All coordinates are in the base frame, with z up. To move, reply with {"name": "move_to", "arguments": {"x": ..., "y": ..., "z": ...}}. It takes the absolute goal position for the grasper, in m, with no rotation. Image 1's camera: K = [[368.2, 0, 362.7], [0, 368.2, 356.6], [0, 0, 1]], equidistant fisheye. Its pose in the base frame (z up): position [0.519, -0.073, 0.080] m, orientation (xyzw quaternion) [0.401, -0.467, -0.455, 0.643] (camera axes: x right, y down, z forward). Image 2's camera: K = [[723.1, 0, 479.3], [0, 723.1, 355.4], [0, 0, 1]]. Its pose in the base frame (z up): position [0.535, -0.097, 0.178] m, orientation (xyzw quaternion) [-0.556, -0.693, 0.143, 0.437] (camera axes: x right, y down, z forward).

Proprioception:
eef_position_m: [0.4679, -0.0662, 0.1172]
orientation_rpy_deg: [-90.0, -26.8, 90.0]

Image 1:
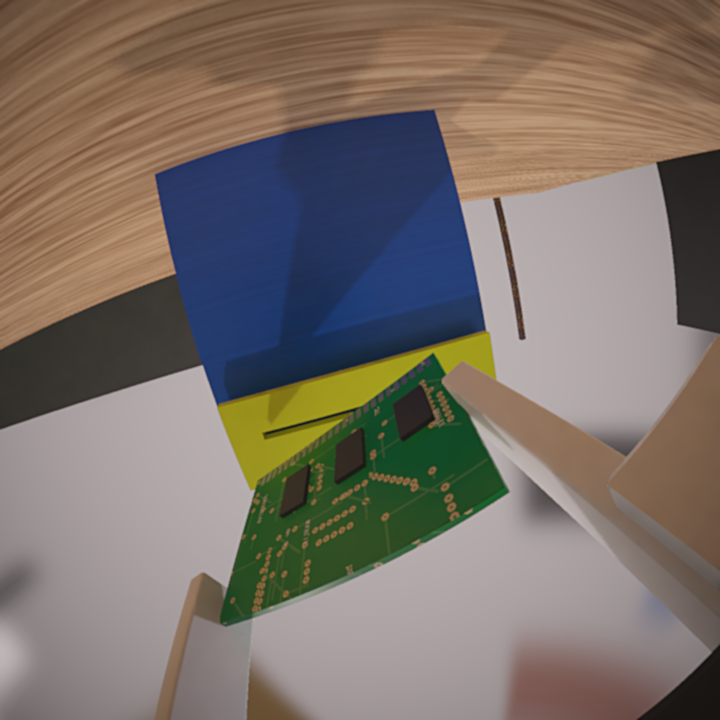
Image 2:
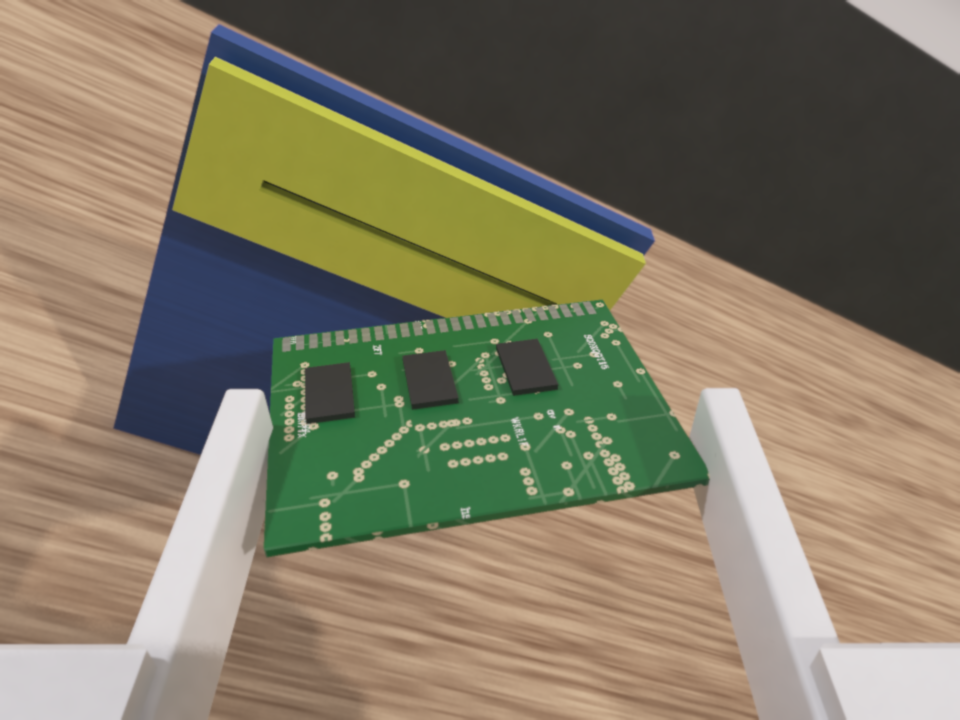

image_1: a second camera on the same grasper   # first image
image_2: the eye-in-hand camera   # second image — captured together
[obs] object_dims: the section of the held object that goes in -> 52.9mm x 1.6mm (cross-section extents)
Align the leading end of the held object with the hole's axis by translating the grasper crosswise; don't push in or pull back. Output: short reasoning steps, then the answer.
Now at [0.4679, -0.0662, 0.1172]
Move by [0.0000, -0.0068, 0.0027]
x: 0.4679 + 0.0000 = 0.4679
y: -0.0662 - 0.0068 = -0.0730
z: 0.1172 + 0.0027 = 0.1199
=> {"name": "move_to", "arguments": {"x": 0.4679, "y": -0.0730, "z": 0.1199}}

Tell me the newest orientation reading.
[-90.0, -26.8, 90.0]
